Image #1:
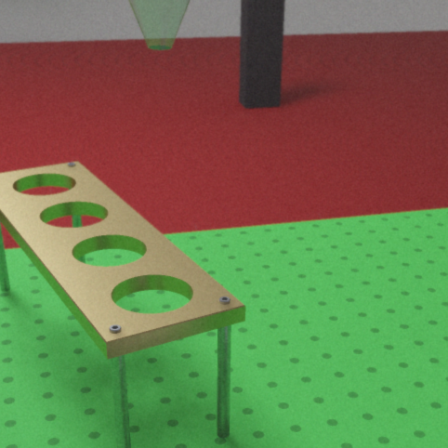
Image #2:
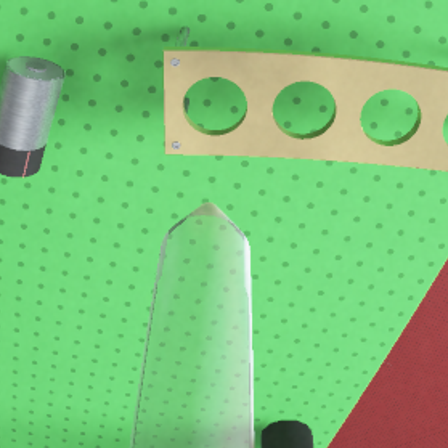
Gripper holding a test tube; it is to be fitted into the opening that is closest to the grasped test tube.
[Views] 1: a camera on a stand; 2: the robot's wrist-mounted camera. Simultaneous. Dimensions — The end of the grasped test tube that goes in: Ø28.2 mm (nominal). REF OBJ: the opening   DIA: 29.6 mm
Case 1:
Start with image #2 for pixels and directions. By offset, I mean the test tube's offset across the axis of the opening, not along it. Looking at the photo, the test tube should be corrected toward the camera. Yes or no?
Yes

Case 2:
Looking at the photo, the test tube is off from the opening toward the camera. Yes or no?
No

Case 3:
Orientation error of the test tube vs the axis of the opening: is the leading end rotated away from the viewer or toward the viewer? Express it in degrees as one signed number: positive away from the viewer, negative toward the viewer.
-1

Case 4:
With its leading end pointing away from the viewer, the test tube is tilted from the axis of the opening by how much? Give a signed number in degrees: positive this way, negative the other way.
-1
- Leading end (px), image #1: (159, 47)
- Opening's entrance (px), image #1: (152, 293)
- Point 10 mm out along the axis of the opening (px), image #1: (151, 268)
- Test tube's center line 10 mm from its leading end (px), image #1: (159, 12)
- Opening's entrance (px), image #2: (214, 106)
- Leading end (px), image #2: (208, 211)
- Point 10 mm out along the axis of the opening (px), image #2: (214, 114)
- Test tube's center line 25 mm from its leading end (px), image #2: (205, 252)
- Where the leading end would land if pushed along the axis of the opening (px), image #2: (215, 119)
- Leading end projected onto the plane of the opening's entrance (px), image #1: (167, 289)

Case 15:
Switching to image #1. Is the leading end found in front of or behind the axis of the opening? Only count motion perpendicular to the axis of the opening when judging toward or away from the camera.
Behind
